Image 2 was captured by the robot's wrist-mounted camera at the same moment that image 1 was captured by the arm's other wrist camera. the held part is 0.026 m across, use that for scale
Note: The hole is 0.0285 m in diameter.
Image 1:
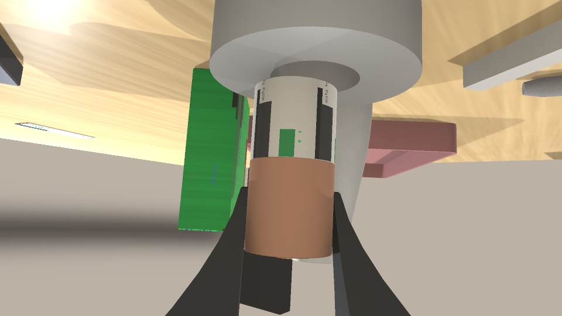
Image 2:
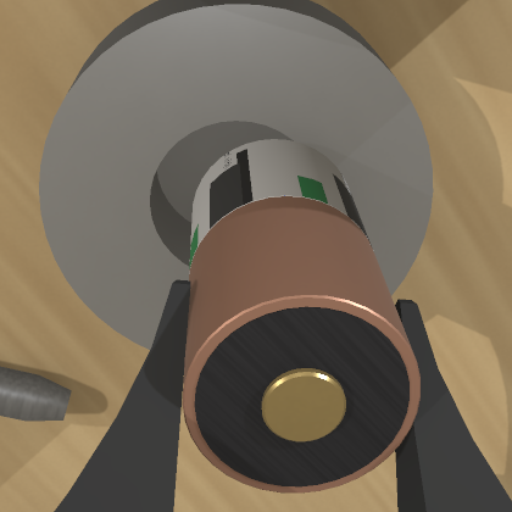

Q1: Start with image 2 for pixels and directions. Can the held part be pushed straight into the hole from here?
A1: No. Move the held part 5.7 mm left and 1.0 mm to the near side. Then slide it straight in.
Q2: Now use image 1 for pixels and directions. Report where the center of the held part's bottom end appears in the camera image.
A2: [296, 90]
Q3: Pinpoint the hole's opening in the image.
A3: [314, 79]
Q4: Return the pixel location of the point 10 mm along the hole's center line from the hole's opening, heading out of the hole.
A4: [313, 109]
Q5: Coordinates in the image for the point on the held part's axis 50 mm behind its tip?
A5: [287, 252]
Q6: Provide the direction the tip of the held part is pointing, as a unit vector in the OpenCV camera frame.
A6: [0.05, -0.99, 0.14]
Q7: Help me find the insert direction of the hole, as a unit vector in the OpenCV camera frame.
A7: [0.05, -0.99, 0.14]
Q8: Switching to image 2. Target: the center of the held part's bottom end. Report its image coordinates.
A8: [272, 214]
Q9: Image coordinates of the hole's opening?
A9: [236, 203]
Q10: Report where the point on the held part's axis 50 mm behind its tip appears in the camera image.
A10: [303, 401]
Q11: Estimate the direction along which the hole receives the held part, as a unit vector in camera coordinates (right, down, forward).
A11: [-0.08, -0.40, 0.91]
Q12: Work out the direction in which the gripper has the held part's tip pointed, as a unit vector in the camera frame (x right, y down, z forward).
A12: [-0.08, -0.40, 0.91]
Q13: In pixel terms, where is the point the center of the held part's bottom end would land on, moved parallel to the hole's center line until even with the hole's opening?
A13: [271, 204]
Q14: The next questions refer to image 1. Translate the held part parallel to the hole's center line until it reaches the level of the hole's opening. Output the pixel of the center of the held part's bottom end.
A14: [296, 78]
